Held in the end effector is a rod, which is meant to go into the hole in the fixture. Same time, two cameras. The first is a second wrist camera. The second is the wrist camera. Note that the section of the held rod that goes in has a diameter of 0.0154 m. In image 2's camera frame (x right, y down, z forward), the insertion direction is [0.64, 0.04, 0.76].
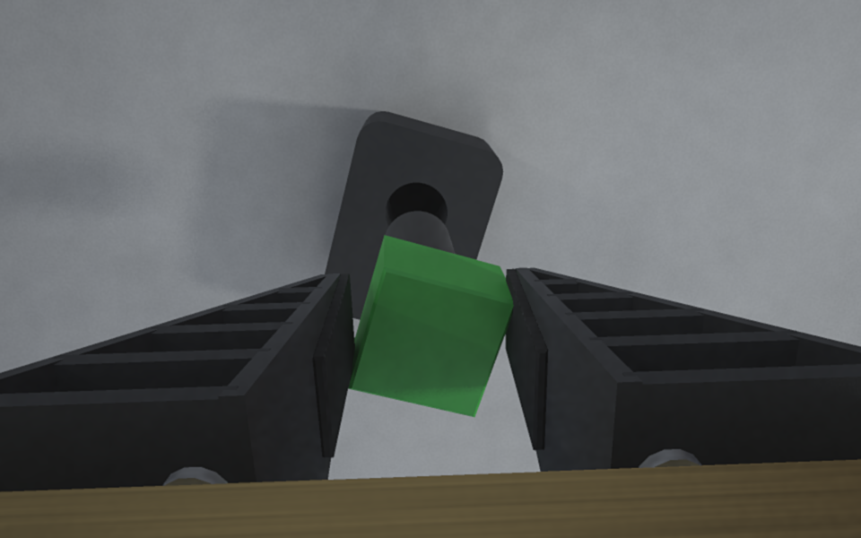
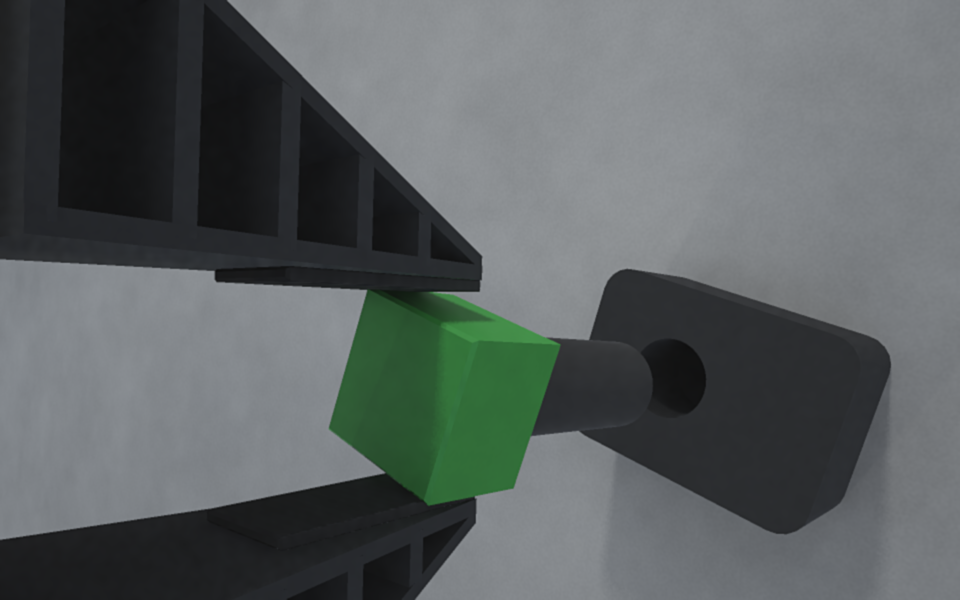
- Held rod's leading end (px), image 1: (417, 243)
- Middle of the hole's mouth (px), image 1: (416, 213)
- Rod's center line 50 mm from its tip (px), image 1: (430, 336)
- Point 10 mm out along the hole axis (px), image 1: (416, 223)
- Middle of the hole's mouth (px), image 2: (668, 378)
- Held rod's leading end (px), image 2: (614, 383)
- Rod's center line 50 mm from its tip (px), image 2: (416, 388)
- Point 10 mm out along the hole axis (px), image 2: (645, 380)
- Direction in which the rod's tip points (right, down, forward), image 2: [0.64, 0.08, 0.76]
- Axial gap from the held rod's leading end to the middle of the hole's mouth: 23.5 mm
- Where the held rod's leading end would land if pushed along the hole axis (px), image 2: (672, 378)
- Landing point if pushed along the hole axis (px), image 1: (416, 216)
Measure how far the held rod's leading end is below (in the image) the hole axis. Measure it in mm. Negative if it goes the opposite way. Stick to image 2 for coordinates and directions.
0.2
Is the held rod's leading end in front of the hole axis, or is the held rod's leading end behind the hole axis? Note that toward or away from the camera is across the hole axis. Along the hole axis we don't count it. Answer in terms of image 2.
In front
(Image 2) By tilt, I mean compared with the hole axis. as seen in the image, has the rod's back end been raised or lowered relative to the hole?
it's been raised.
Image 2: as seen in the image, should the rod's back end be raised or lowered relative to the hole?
it should be lowered.
